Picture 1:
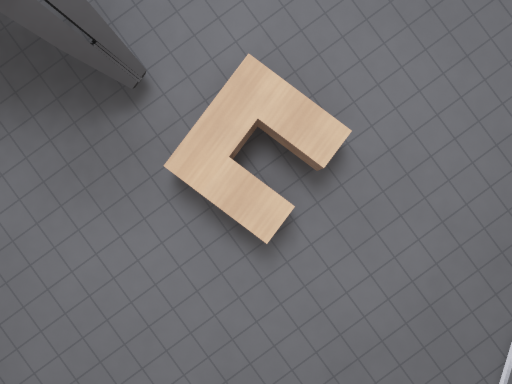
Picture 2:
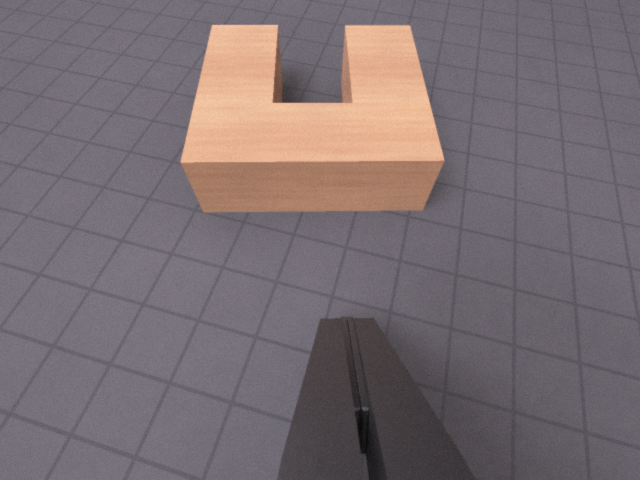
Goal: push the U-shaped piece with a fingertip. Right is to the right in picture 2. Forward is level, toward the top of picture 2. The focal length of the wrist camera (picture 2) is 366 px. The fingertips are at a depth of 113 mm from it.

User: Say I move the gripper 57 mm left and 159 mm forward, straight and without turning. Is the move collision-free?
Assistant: No.
